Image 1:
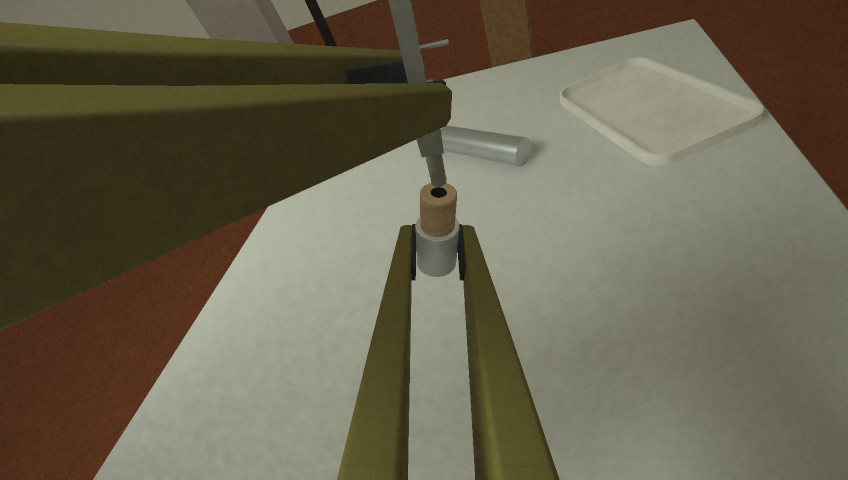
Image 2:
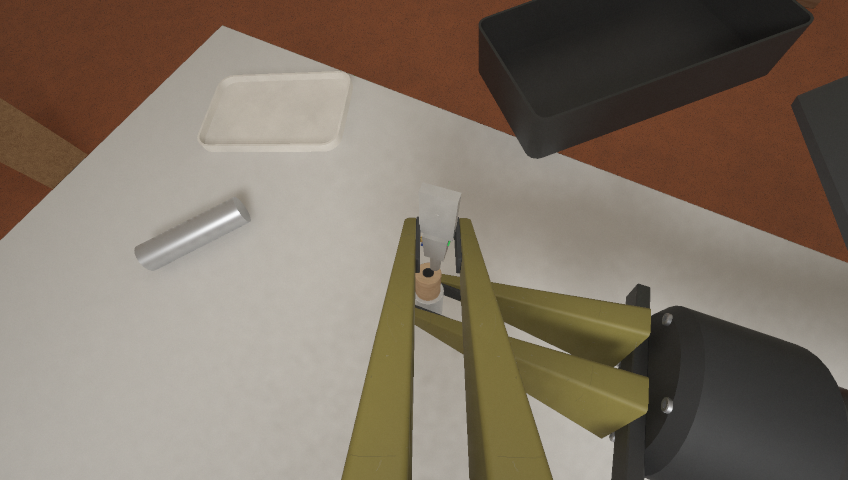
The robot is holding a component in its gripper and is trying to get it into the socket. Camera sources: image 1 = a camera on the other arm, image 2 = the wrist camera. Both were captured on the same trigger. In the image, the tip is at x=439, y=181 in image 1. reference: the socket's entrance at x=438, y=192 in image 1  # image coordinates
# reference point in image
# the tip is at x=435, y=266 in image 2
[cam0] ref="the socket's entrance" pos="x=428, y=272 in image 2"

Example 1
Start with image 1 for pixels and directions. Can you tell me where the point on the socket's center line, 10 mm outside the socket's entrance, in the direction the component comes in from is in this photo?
x=439, y=163

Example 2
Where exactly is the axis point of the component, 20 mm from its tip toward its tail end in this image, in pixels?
x=425, y=118

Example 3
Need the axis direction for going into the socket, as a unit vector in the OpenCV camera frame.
[0.00, 0.69, 0.72]

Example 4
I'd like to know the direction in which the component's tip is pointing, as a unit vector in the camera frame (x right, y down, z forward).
[0.19, 0.62, 0.76]

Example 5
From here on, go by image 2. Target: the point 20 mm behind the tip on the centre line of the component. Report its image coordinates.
x=436, y=242

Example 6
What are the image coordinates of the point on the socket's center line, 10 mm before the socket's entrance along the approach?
x=428, y=257

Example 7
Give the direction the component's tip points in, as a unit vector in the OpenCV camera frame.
[0.00, 0.48, 0.88]

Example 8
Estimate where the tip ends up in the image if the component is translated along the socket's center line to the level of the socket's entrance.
x=434, y=275

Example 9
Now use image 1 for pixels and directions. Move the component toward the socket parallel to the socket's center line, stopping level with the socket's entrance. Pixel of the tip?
x=438, y=198

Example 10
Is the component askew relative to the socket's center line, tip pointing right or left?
right

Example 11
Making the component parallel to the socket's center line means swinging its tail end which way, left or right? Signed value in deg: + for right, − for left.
10

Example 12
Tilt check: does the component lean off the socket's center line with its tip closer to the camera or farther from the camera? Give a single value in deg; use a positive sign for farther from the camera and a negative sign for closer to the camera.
5

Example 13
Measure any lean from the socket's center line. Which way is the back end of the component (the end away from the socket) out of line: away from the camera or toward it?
Toward it

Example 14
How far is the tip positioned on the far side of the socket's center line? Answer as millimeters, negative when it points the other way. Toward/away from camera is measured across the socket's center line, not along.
-2.9

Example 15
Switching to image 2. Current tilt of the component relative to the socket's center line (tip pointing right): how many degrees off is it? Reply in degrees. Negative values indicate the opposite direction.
0

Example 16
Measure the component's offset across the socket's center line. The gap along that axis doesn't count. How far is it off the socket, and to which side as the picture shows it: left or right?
2.7 mm to the right

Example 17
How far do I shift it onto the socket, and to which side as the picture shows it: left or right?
2.7 mm to the left
